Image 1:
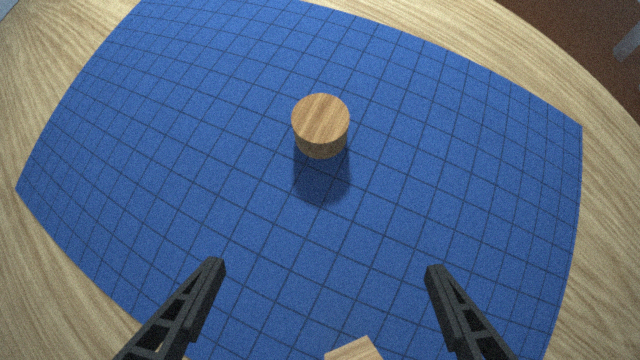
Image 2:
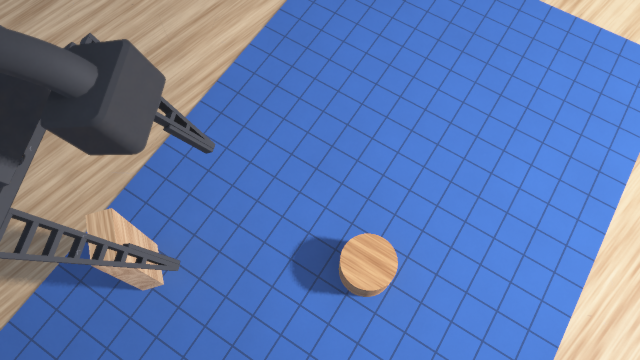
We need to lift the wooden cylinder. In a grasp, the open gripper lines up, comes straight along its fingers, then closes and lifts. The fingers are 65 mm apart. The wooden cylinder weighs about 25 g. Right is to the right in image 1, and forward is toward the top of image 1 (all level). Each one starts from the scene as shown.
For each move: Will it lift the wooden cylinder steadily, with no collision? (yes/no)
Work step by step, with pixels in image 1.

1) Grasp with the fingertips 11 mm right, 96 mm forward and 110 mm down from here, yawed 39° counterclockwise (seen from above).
Open fingertips: (304, 167) and (370, 120)
Their height above the table: 9 mm
Way in: clear.
The fingers overlap it by 10 mm from their tips.
They meet a corner or a slope.
That's too steep for friction to hold.
Answer: no

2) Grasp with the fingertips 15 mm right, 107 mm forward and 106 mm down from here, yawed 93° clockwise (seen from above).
Open fingertips: (341, 166) and (345, 92)
Their height above the table: 14 mm
Way in: clear.
The fingers overlap it by 23 mm from their tips.
Width at the pads: 41 mm
Once gripped, the pads press on it about 5° from head-on.
Weight: about 25 g
Center of mass: (320, 126)
The pads can hold that.
Answer: yes
